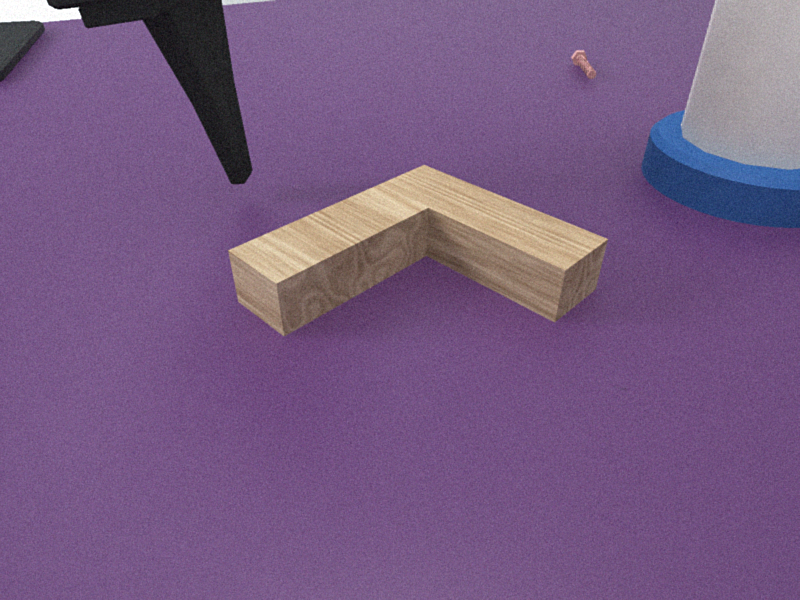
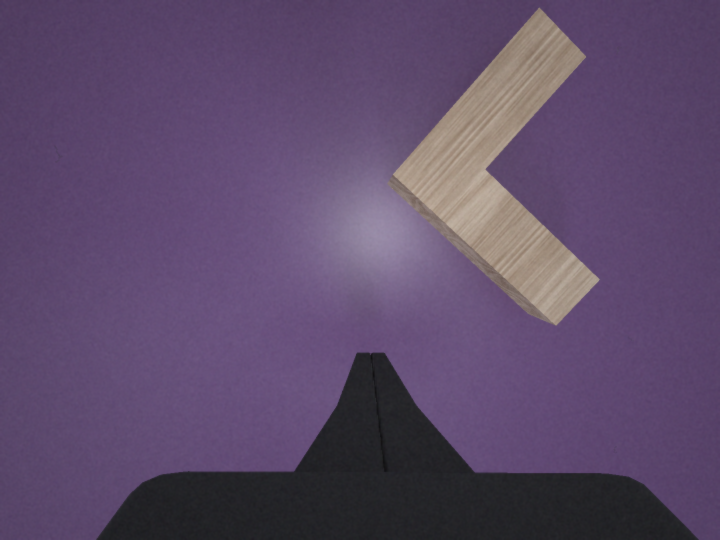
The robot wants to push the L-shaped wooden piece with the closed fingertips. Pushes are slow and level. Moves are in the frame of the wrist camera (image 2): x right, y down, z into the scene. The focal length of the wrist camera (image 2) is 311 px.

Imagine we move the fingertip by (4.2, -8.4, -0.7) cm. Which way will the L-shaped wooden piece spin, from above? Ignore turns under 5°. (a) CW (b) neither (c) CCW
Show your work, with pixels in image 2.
The push goes from (370, 357) to (466, 168).
In image 2, it goes mostly up.
The center of mass is at (492, 181).
The push's line passes left of the center of mass.
Pushing up, left of the center of mass, turns it clockwise.
Answer: a

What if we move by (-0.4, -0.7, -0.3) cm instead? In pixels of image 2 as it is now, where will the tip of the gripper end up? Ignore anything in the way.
(360, 344)

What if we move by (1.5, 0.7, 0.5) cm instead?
(401, 370)

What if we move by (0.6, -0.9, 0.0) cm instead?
(383, 337)
